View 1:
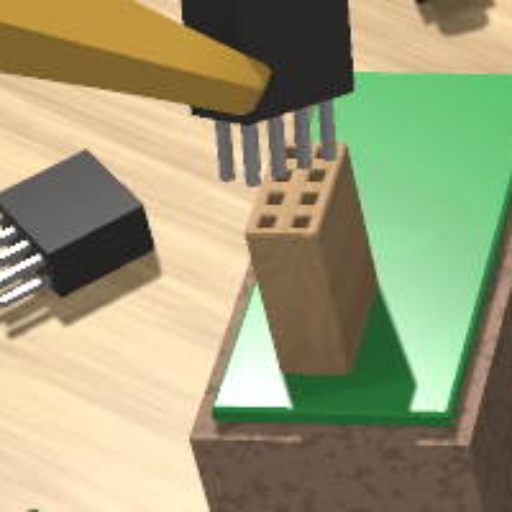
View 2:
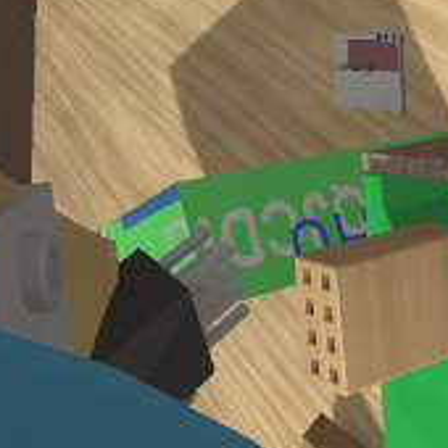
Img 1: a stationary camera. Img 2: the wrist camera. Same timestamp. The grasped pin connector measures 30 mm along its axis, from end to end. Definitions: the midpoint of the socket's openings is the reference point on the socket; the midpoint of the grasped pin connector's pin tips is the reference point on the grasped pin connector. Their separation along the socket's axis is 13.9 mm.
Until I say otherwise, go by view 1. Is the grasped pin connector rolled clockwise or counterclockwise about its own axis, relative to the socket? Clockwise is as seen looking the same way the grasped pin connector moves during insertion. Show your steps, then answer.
Across its tip, its midline runs from (236, 184) to (320, 155)
Matched to the socket, that would run from (262, 186) to (295, 153)
So it's rolled about 28° clockwise
Final answer: Clockwise
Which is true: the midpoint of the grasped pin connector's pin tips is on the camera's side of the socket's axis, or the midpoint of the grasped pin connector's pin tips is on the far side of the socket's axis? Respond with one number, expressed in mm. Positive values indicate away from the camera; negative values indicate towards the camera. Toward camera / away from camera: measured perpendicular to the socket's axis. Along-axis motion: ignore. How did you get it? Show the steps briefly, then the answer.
View 1: tip at (279, 169), socket at (295, 186)
View 2: tip at (227, 269), socket at (318, 325)
Let g be the gap along the axis, d the offset away from view 1's camera, and s the offset to the right in view 1
s ≈ -1.7 mm
In view 1 it looks 2.9 mm out along the axis: 0.76 g + 0.64 d = 2.9
In view 2 it looks -12.0 mm across the axis (down is positive): 1.0 d - 0.02 s = -12.0
Solving: g = 13.9 mm, d = -12.0 mm
Final answer: -12.0
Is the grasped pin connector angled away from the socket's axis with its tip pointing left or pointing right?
Left
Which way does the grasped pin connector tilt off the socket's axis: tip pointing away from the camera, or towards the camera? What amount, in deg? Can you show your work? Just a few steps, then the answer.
If it were straight, the grasped pin connector would be seen about 50° from end-on
It's seen about 74° from end-on
Its rear end leans 74 - 50 = 24° away from the camera, so its tip points towards the camera
Final answer: 24 degrees towards
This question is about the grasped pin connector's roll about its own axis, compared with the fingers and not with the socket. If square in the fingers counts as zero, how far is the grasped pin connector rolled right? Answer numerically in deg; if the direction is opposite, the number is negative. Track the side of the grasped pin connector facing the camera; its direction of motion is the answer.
-28
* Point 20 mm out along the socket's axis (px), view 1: (270, 83)
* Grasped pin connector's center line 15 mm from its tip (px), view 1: (270, 68)
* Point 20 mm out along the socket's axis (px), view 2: (209, 360)
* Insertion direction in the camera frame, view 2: [0.84, -0.14, 0.53]
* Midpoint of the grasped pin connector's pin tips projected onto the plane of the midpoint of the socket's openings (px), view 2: (301, 250)
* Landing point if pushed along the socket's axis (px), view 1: (296, 241)
